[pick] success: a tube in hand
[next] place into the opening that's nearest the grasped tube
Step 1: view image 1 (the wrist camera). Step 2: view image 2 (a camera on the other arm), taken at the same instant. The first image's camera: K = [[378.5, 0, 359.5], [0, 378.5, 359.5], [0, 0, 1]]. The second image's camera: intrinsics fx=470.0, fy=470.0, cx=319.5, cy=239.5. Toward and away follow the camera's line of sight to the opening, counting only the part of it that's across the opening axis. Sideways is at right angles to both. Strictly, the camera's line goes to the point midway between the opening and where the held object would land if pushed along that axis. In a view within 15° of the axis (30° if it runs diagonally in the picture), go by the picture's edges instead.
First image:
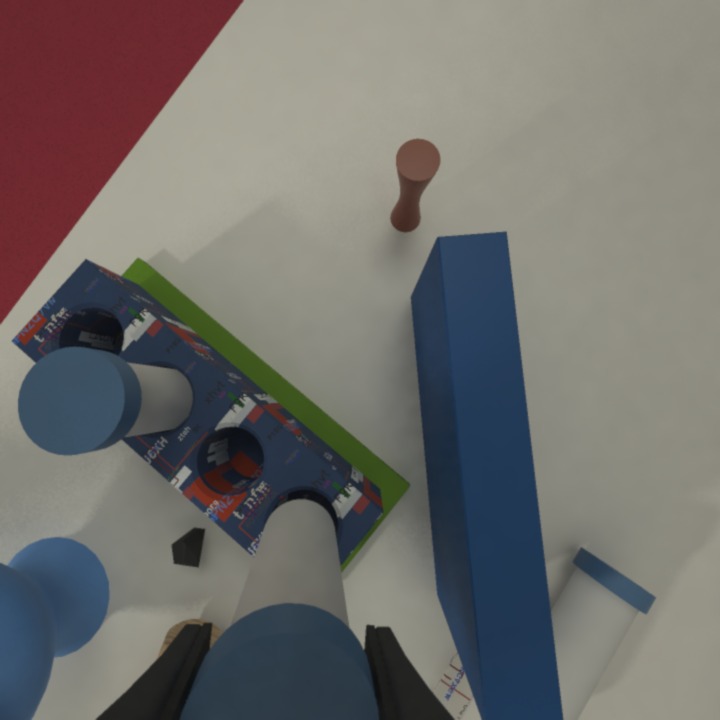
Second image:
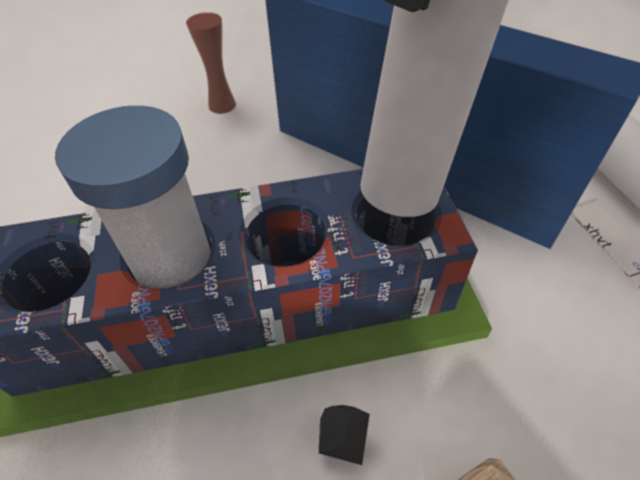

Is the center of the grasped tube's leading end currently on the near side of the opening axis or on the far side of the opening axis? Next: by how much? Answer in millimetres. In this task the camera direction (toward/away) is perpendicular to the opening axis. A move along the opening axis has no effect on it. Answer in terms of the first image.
0 mm
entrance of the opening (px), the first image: (303, 526)
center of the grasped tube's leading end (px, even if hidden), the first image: (299, 534)
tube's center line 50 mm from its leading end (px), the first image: (292, 607)
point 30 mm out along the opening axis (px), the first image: (288, 556)
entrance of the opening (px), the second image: (396, 211)
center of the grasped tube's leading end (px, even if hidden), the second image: (399, 191)
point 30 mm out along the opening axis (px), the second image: (405, 149)
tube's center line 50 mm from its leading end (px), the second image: (435, 56)
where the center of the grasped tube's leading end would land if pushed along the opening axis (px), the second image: (396, 210)
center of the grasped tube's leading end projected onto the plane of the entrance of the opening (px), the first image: (303, 526)
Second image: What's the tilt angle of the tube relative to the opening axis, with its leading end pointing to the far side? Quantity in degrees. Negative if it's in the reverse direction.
-6
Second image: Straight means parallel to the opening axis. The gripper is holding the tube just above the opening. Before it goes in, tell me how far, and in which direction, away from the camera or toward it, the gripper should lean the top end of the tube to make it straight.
6 degrees, toward the camera
